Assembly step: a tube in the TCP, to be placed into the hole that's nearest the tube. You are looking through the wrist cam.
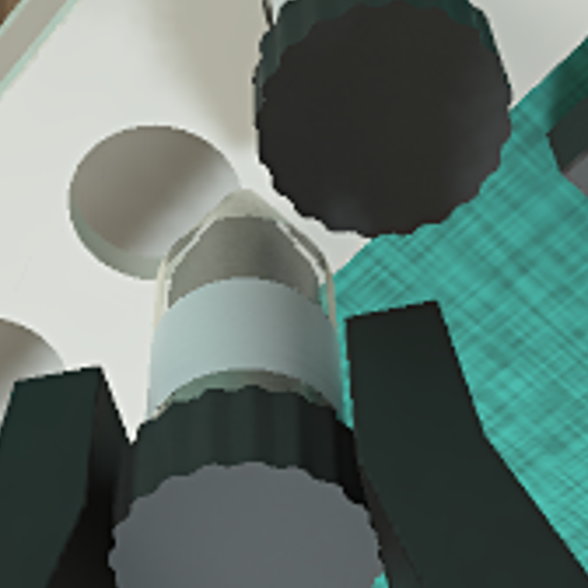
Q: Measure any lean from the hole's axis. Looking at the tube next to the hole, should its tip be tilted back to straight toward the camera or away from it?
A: Its tip should be tilted back away from the camera.
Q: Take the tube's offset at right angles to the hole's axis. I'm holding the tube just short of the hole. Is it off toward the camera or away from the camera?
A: It's off toward the camera.
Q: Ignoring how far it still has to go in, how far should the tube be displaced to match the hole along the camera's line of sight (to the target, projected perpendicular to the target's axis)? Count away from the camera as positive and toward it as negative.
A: +4.5 mm
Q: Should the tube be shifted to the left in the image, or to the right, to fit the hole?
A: It should be shifted to the left.
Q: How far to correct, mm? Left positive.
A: 11.1 mm
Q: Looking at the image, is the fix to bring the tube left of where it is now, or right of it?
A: The fix is to bring it left.
